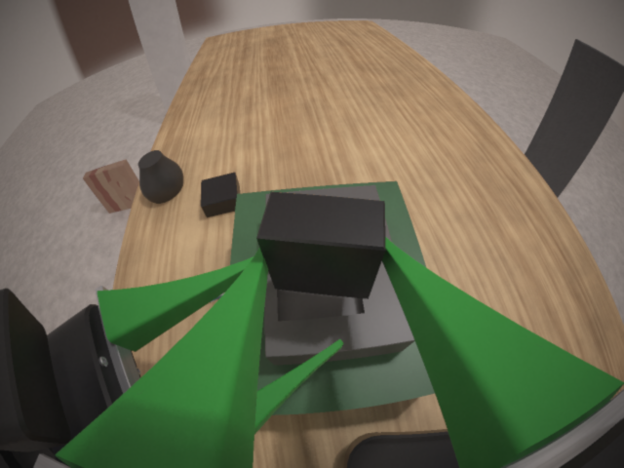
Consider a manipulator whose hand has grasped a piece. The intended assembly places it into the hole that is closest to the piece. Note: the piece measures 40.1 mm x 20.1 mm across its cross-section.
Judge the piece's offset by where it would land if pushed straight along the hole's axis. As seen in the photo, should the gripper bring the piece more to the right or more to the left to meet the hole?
It should bring it more to the left.
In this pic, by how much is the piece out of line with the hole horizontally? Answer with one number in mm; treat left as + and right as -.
-2 mm
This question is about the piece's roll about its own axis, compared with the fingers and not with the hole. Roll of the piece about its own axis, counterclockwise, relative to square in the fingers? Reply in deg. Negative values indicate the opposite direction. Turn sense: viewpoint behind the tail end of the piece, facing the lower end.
-13
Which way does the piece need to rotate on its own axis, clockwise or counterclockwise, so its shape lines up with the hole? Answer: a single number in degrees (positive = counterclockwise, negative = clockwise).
13
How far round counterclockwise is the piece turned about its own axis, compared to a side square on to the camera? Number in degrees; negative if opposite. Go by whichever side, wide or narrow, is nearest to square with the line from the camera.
-7
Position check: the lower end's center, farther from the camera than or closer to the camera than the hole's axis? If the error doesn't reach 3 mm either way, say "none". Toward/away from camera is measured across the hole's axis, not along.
none
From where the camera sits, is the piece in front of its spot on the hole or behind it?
behind
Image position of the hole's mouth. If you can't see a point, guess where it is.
[319, 296]
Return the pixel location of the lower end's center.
[323, 274]
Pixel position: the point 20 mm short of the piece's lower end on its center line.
[323, 250]
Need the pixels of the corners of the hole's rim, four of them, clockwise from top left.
[276, 279], [357, 272], [364, 313], [277, 321]
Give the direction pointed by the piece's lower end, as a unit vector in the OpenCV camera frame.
[0.03, 0.57, 0.82]
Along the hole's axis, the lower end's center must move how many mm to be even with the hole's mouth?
21 mm
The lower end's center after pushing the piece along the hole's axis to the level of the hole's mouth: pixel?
[324, 292]
